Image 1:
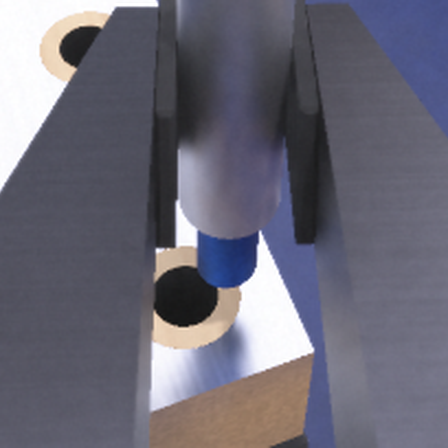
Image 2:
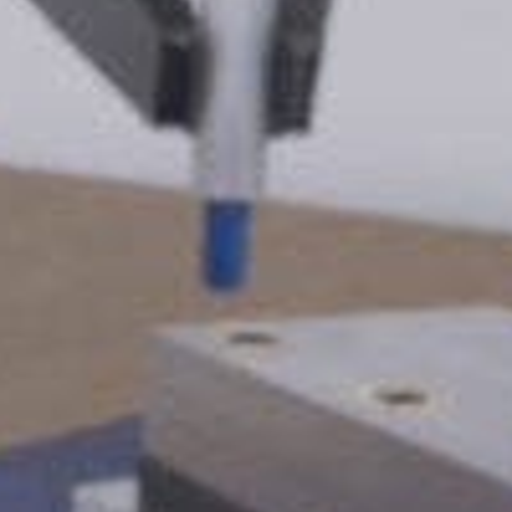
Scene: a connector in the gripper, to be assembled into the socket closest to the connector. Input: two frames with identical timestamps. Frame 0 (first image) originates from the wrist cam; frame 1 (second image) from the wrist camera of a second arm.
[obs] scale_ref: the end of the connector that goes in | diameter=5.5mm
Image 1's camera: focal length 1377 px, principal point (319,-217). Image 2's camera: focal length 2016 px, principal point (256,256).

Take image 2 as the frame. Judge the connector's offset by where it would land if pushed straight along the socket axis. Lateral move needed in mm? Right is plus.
4 mm
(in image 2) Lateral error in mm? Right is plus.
-4 mm
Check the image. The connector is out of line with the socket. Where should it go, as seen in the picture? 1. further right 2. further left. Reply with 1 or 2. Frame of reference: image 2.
1
